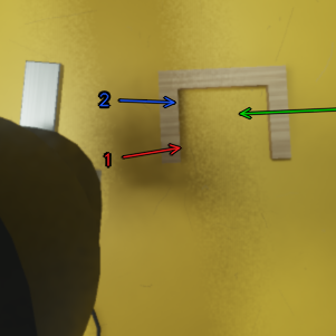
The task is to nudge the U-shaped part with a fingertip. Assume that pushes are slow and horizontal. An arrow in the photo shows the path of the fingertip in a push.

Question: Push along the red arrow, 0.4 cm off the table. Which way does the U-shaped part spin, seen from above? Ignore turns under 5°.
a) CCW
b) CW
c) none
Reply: a
